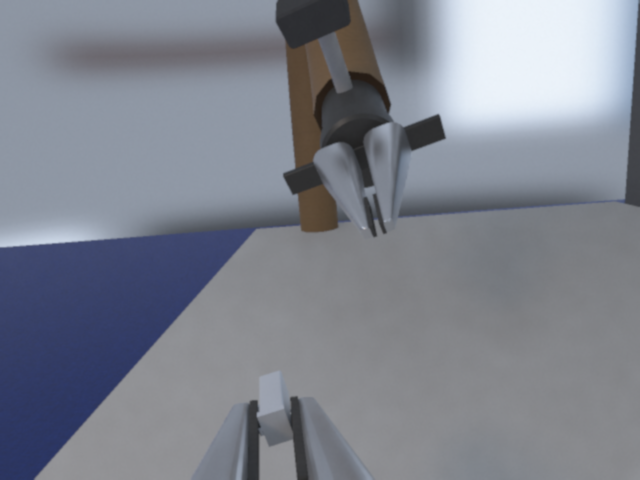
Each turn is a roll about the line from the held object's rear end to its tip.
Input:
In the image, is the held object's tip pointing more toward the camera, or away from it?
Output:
away
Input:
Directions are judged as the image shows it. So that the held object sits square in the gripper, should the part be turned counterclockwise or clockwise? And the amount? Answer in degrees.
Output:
clockwise, 15°
